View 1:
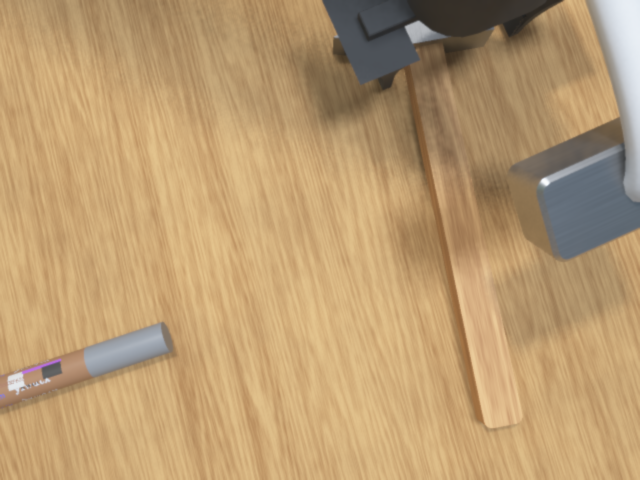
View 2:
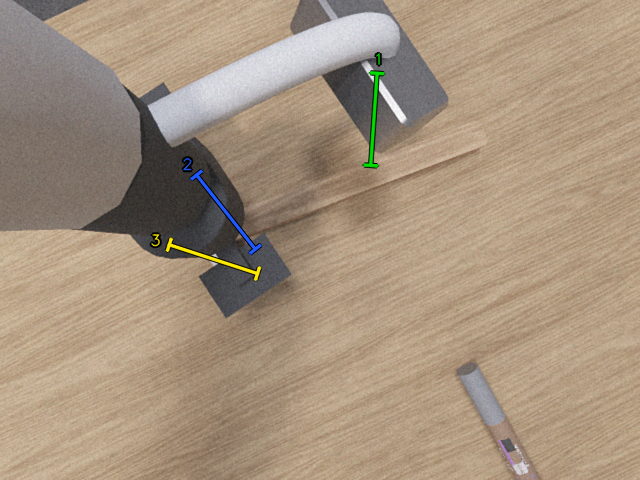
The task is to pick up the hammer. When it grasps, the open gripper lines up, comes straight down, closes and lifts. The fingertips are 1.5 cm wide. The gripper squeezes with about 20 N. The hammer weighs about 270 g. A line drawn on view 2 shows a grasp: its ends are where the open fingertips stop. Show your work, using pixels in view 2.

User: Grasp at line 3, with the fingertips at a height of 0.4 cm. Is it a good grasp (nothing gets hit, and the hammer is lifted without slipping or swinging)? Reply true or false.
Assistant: Open fingertips: (169, 244) and (257, 273)
Way in: clear.
The fingers overlap it by 1.7 cm from their tips.
Width at the pads: 2.4 cm
Once gripped, the pads press on it about 15° from head-on.
Weight: about 270 g
Center of mass: (235, 223), 3.1 cm horizontally from the middle of where it's gripped
The pads can hold that.
Answer: true
